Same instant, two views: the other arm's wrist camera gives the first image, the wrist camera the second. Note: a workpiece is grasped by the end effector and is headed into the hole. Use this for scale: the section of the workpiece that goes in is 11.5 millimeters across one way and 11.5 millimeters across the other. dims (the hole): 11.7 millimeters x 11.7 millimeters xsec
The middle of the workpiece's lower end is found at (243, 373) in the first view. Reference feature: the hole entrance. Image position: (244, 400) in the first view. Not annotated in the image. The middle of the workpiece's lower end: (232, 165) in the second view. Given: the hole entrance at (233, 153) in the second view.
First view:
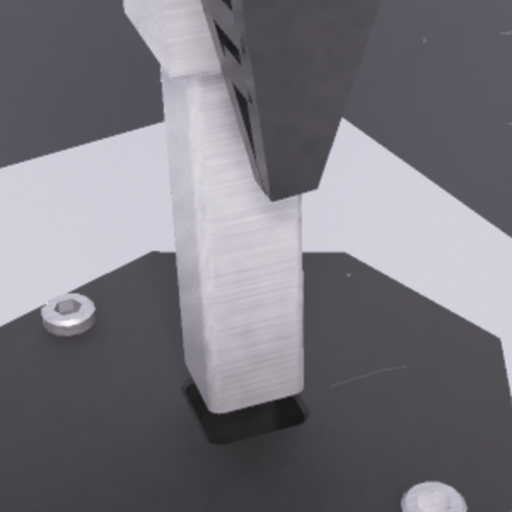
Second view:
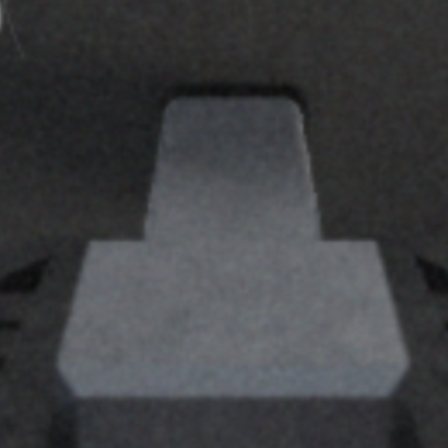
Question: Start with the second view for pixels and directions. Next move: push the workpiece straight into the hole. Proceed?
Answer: Yes. It's lined up and straight, so push it straight in.
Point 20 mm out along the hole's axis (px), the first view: (237, 259)
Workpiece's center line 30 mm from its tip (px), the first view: (232, 145)
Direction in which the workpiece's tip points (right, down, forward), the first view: [0.02, 0.82, 0.57]
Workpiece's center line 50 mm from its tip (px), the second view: (232, 439)
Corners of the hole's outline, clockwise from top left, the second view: (165, 86), (301, 86), (301, 220), (166, 220)
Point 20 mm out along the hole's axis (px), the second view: (233, 227)
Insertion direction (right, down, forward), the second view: [0.00, -0.06, 1.00]
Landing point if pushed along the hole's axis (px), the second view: (232, 152)
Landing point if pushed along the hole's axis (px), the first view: (244, 399)
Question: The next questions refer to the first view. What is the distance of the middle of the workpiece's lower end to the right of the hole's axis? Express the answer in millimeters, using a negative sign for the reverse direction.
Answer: 0.0
